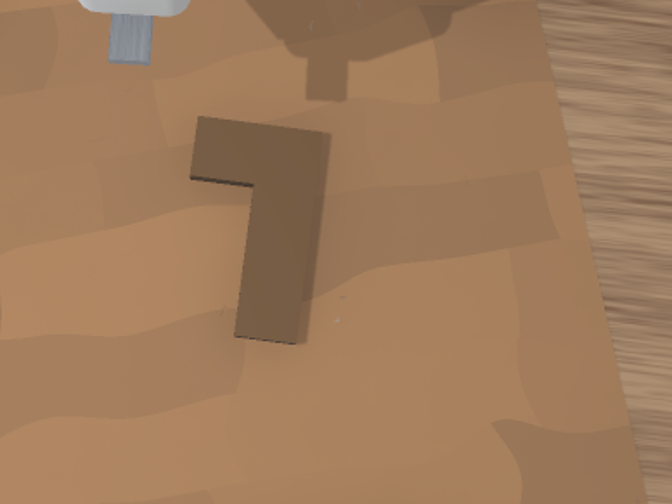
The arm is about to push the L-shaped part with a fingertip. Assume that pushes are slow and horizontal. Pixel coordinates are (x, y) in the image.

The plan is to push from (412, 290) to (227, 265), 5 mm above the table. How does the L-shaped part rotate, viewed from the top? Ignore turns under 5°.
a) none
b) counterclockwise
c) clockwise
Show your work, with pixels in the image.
In the image, it goes mostly left.
The center of mass is at (265, 214).
The push's line passes below the center of mass.
Pushing left, below the center of mass, turns it clockwise.
Answer: c
